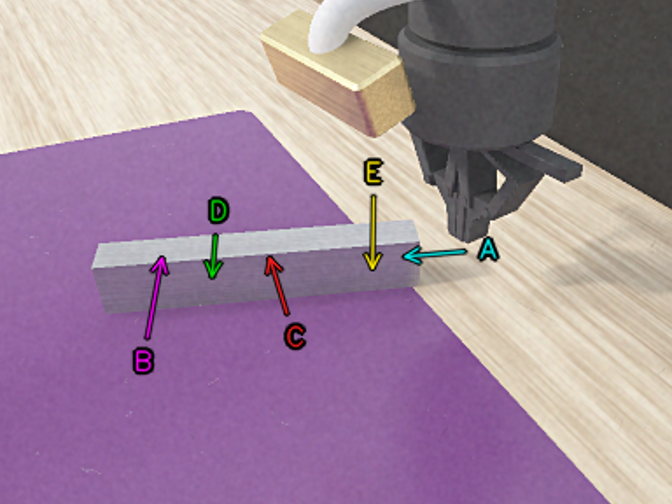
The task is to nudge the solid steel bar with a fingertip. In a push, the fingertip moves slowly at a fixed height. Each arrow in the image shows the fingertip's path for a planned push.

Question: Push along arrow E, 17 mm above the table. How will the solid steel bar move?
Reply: It slides, and turns clockwise by about 25° (seen from above).
